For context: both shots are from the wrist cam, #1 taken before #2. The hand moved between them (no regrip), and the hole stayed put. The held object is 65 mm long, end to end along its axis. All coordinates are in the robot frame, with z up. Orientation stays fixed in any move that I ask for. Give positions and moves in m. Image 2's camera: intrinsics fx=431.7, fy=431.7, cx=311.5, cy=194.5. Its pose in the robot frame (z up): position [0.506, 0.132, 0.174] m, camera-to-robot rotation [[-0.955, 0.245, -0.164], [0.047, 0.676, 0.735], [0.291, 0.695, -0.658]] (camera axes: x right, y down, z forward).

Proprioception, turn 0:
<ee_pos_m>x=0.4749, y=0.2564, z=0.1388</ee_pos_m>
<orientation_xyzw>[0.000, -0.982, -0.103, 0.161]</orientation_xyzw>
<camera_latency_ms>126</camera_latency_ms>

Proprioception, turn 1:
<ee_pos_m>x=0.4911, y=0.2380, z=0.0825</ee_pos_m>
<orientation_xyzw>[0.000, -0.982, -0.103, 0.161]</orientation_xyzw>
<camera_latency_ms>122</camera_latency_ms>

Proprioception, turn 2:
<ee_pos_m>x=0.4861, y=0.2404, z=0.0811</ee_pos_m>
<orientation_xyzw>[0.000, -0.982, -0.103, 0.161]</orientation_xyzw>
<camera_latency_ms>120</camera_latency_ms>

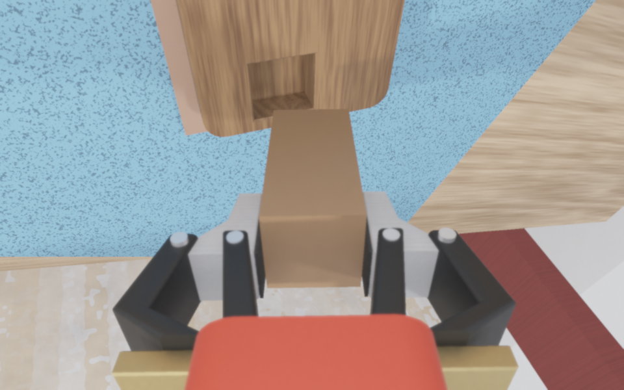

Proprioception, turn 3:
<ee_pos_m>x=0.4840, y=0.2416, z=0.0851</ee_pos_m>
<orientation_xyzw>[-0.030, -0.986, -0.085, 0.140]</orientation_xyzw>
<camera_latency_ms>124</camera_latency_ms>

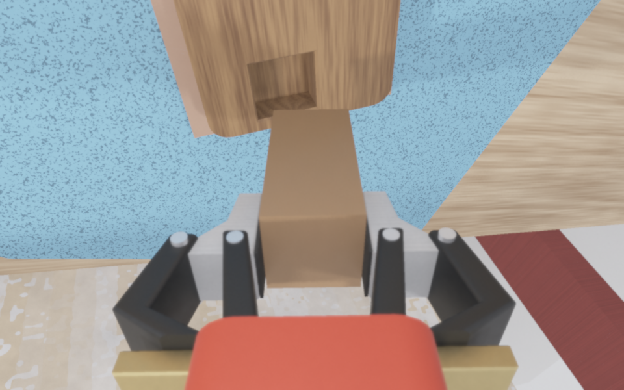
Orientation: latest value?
[-0.030, -0.986, -0.085, 0.140]
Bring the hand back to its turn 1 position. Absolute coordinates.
x=0.4911, y=0.2380, z=0.0825
